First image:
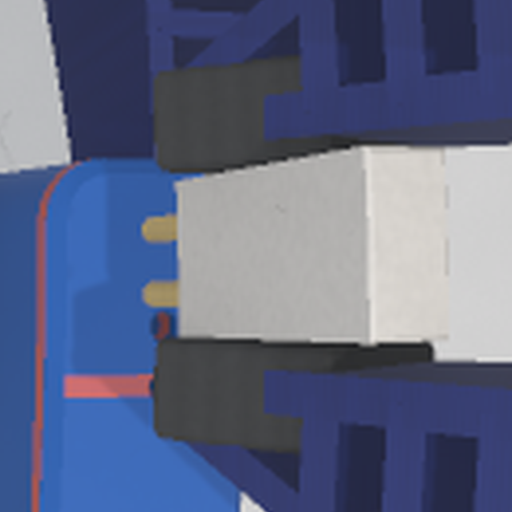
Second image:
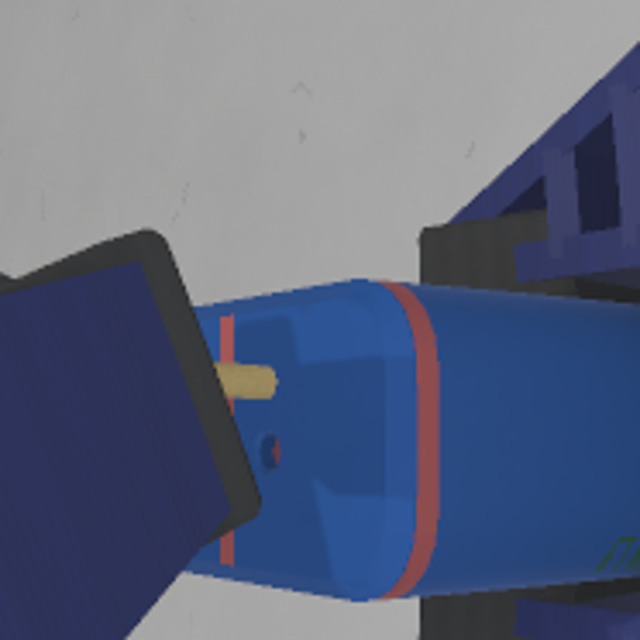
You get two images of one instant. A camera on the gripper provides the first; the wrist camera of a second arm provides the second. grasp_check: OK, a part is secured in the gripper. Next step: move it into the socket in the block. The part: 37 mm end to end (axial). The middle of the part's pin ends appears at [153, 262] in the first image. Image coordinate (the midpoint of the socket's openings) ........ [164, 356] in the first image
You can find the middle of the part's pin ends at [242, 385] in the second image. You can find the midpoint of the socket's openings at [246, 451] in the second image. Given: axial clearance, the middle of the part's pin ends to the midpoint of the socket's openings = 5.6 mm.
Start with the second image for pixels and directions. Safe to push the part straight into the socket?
No. Tilt the part's tail end 2° toward the bottom of the picture, pivoting on its leading end. Move the part 4.3 mm toward the bottom of the picture and 7.8 mm further from the camera. Then push it straight in.
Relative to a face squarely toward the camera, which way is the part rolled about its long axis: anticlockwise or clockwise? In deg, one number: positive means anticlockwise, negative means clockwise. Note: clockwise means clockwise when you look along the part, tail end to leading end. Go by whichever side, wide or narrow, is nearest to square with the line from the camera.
+5
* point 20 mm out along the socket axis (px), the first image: [288, 373]
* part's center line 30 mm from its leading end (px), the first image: [350, 248]
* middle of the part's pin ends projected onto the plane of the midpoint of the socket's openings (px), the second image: [313, 386]
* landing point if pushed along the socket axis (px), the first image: [123, 261]
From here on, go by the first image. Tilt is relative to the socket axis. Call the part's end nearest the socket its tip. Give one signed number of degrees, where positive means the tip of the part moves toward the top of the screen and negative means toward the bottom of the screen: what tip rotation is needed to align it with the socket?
2
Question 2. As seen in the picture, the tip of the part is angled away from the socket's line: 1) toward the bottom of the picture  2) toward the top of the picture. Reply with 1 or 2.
1
